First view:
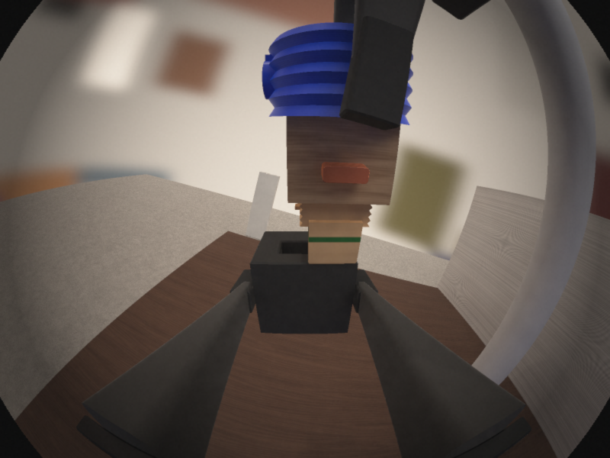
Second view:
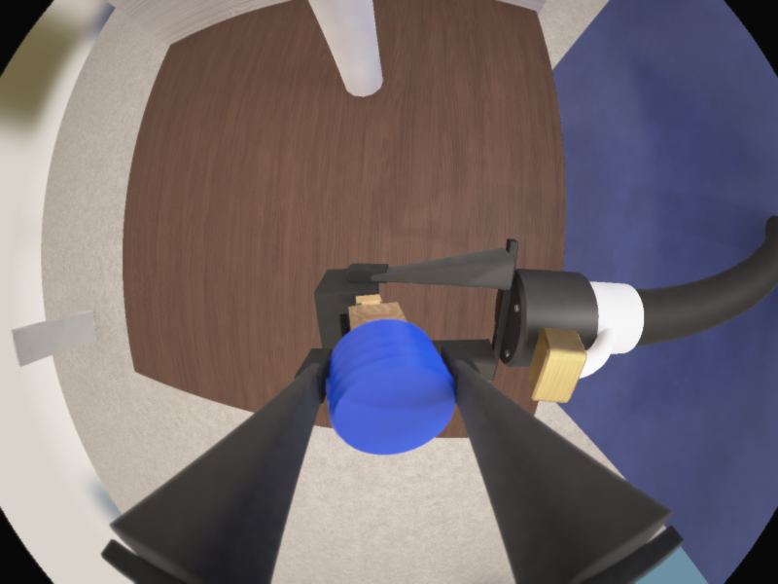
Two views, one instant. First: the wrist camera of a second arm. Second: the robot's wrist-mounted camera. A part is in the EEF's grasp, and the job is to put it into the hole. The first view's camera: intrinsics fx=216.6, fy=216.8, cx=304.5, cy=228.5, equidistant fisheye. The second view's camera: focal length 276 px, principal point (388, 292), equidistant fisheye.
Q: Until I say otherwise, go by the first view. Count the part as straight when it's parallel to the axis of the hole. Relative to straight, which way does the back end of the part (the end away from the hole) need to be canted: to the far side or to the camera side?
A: Far side
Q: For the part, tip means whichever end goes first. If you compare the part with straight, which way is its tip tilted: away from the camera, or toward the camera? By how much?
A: Away from the camera, 9.1 degrees
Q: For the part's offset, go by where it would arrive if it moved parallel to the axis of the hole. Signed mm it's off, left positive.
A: -14.8 mm
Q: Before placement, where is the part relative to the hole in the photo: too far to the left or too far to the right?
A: It's too far to the right.
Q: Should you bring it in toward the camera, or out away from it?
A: Out away from it
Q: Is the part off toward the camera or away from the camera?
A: toward the camera
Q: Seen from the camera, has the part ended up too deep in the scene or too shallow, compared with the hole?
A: Too shallow
